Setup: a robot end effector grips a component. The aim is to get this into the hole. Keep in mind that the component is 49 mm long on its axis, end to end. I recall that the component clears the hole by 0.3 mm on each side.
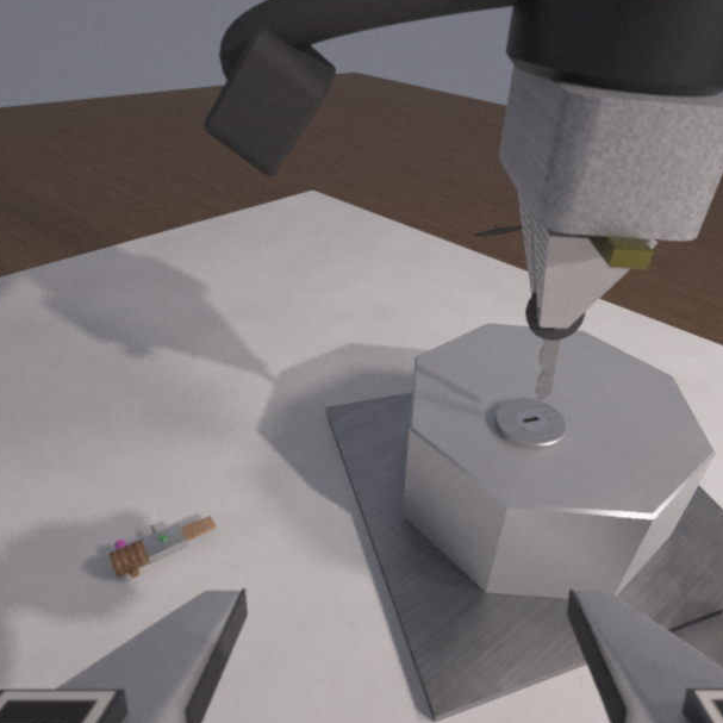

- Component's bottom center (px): (540, 398)
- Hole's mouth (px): (531, 419)
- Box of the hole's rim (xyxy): [521, 416, 540, 423]
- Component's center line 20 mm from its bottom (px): (548, 355)
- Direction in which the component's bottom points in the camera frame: [-0.04, 0.87, 0.48]
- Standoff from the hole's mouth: 13 mm
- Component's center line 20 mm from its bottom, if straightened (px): (551, 358)
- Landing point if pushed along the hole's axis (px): (534, 422)
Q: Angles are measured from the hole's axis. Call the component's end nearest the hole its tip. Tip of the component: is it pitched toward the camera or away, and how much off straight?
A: Toward, 7°
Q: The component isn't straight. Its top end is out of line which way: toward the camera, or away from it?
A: away
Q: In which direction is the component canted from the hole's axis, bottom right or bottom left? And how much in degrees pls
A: 5° right
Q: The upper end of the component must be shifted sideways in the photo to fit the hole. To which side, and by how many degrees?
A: Right, 5°
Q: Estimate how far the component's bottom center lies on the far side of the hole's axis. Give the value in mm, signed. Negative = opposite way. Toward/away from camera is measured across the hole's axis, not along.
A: -1
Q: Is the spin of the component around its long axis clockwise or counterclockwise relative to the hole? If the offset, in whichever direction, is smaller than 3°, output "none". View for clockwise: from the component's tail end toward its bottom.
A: Clockwise
